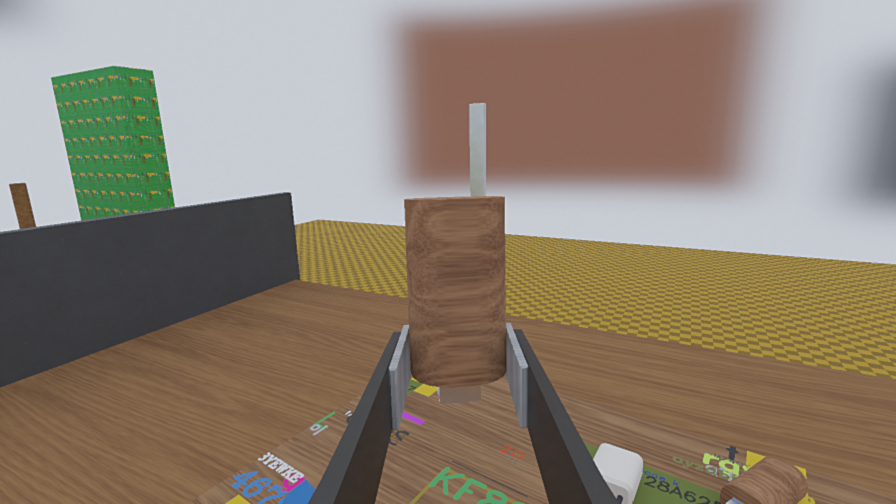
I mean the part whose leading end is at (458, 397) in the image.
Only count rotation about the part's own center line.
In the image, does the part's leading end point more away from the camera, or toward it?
away
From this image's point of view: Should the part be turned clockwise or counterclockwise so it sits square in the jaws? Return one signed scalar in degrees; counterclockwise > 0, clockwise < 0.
-8.0
